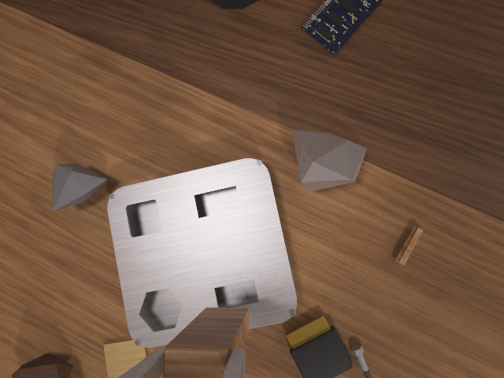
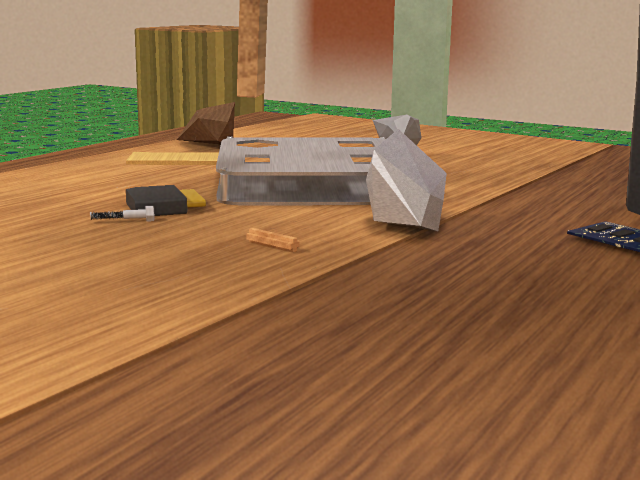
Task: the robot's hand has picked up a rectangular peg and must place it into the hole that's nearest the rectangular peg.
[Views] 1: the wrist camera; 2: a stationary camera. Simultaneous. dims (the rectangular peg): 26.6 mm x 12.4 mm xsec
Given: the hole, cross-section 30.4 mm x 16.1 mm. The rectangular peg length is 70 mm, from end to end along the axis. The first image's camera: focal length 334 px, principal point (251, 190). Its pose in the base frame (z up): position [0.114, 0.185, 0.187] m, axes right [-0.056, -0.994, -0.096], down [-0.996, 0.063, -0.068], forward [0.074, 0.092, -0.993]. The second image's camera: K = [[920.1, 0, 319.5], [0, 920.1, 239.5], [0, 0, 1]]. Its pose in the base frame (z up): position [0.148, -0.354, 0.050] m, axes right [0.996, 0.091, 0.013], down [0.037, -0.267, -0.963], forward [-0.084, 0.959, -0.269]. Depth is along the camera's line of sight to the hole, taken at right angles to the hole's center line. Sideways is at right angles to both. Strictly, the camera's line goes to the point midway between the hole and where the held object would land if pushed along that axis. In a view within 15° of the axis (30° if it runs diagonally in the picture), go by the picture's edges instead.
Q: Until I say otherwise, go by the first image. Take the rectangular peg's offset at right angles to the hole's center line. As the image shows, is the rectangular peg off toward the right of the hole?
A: Yes

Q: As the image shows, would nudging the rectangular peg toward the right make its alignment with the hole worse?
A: Yes

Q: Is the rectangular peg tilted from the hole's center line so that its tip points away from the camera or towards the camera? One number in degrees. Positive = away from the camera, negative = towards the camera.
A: 1.2

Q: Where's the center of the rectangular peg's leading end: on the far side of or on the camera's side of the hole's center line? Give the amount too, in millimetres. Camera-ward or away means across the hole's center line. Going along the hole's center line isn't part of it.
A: Far side, 3.2 mm

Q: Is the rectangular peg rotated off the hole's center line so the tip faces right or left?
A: Right

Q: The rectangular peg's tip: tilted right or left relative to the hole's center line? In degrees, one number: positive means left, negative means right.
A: -2.1

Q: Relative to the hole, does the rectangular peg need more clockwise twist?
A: No.

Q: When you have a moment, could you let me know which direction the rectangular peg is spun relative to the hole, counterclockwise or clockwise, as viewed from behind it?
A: Clockwise

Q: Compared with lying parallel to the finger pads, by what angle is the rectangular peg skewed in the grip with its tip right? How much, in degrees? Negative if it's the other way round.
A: 2.1

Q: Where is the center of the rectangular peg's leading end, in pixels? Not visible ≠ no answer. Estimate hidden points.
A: (227, 317)

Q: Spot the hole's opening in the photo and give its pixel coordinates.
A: (236, 295)

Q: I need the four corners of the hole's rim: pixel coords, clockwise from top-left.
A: (214, 288), (254, 280), (258, 302), (218, 310)

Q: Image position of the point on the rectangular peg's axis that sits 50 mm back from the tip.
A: (207, 347)

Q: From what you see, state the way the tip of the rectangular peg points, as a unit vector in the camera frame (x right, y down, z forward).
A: [0.12, 0.10, 0.99]

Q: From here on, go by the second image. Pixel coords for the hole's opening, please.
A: (257, 158)

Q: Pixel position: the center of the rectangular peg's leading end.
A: (250, 95)

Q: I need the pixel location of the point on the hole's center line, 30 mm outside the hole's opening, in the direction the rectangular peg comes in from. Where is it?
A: (257, 112)

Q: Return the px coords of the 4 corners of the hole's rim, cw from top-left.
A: (245, 154), (269, 154), (270, 163), (244, 163)

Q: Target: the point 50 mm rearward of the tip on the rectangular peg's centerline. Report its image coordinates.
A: (253, 13)

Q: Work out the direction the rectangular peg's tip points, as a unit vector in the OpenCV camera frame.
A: [-0.05, 0.97, 0.25]

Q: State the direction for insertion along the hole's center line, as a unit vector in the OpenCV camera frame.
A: [-0.01, 0.96, 0.27]

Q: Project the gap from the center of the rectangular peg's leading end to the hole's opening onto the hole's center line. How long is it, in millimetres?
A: 40.6 mm

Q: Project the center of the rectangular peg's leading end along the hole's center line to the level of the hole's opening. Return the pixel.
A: (251, 158)

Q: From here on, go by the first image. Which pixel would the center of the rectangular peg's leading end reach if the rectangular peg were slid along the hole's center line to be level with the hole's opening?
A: (237, 300)
